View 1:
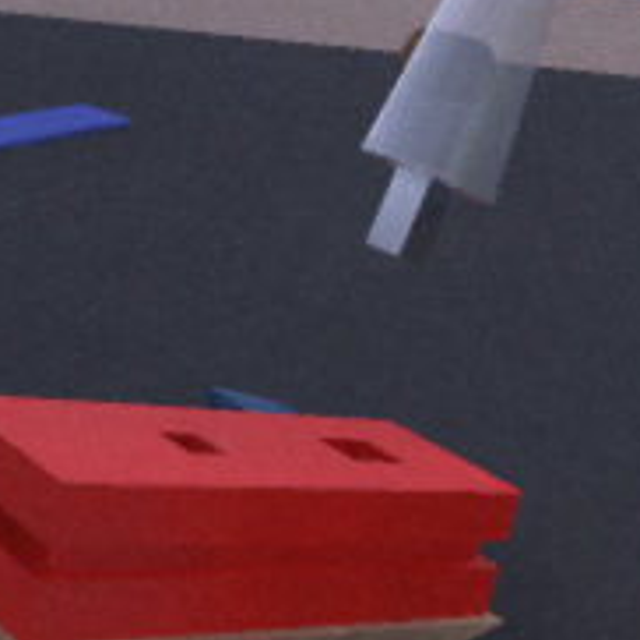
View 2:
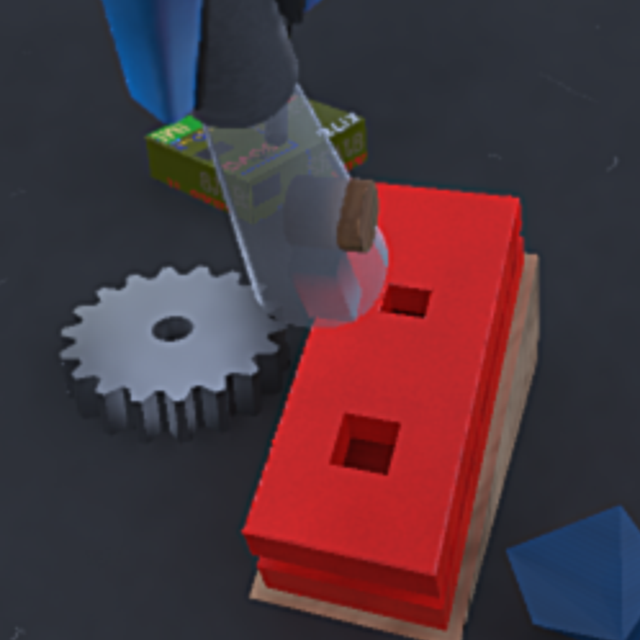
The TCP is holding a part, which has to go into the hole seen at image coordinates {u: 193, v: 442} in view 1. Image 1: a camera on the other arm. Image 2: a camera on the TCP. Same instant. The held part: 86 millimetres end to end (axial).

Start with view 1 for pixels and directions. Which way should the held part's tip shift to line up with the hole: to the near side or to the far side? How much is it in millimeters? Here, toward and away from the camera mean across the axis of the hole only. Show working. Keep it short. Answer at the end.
View 1: leading end at x=393, y=255, hole at x=193, y=442
View 2: leading end at x=335, y=305, hole at x=405, y=300
Let g be the gap along the axis, d the offset away from view 1's camera, and s the offset to the right in view 1
s ≈ 19.8 mm
In view 1 it looks 32.2 mm out along the axis: 0.97 g + 0.26 d - 0.01 s = 32.2
In view 2 it looks 0.9 mm out along the axis: 0.61 g - 0.69 d - 0.38 s = 0.9
Solving: g = 29.6 mm, d = 14.0 mm
=> 14.0 mm to the near side

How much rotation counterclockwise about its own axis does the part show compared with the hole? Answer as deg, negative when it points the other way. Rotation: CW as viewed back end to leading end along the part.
1

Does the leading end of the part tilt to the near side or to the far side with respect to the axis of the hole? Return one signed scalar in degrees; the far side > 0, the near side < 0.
-6

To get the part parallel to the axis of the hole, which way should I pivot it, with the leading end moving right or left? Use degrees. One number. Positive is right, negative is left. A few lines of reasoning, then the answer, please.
Leading end at x=393, y=255
30 mm back along its center line: x=475, y=63
If it were straight, that would be at x=450, y=52
The difference has a component of 28.2 px right
At about 6.98 px/mm, that's 28.2 / 6.98 = 4.0 mm
Its back end leans asin(4.0 / 30) = 8° that way, so its leading end points left
=> 8

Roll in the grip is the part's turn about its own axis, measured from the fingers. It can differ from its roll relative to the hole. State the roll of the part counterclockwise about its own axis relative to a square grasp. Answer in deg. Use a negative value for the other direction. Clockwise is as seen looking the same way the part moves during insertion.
27

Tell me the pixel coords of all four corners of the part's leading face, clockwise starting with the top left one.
x=365, y=243, x=397, y=256, x=422, y=267, x=390, y=253

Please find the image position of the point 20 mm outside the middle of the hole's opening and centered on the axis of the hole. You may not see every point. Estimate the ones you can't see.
x=232, y=299

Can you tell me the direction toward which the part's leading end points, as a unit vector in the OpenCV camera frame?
[-0.39, 0.92, -0.06]

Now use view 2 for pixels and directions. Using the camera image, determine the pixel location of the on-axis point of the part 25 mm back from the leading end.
x=300, y=222

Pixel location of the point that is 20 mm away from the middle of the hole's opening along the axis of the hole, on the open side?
x=392, y=229

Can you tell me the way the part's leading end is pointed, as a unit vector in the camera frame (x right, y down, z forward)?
[0.28, 0.58, 0.77]

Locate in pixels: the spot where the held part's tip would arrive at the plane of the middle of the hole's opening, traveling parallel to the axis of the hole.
x=362, y=411

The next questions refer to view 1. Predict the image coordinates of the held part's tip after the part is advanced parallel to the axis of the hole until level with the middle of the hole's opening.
x=338, y=453
